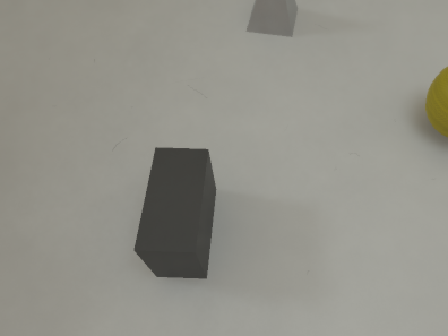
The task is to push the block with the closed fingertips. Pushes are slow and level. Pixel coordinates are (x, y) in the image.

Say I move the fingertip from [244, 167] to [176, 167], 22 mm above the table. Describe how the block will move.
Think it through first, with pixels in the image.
In the image, it goes mostly left.
The center of mass is at [181, 214].
The push's line passes above the center of mass.
Pushing left, above the center of mass, turns it counterclockwise.
Answer: It slides, and turns counterclockwise by about 45° (seen from above).
